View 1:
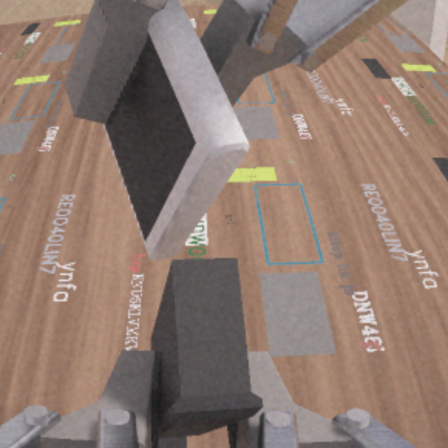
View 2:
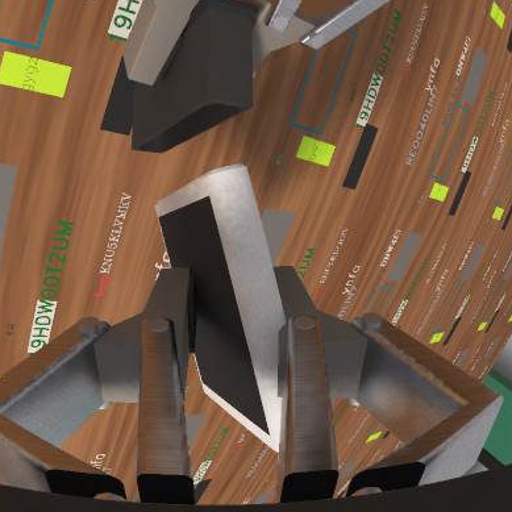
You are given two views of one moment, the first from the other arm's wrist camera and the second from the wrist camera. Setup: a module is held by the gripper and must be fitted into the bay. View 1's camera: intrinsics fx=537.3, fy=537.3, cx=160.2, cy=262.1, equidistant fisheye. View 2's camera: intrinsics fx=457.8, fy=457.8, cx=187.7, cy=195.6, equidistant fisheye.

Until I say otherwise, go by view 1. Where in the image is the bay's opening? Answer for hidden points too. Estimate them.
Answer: [183, 307]
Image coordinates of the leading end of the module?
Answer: [191, 215]
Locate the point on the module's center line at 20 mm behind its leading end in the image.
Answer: [164, 145]
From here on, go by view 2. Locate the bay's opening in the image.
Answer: [180, 132]
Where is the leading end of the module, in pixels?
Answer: [190, 187]
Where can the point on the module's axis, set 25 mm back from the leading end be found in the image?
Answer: [213, 274]
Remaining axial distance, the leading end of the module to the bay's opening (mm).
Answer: 18.6 mm
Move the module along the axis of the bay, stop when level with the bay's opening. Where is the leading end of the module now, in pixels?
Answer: [192, 122]
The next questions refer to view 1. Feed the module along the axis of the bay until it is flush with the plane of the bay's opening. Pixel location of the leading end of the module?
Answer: [198, 290]
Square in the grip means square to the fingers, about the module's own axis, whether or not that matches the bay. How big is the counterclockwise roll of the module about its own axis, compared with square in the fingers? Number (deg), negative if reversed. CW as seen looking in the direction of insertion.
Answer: -20
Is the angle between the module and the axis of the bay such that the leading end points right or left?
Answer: right
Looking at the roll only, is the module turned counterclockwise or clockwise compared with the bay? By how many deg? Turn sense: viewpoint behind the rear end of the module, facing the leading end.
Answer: 7° counterclockwise
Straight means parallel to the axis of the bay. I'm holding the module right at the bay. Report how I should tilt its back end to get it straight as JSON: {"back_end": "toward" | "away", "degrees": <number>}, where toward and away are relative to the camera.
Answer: {"back_end": "away", "degrees": 6}
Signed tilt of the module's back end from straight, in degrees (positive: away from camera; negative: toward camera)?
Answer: -6°
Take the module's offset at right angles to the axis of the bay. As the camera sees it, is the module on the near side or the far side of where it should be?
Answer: the near side
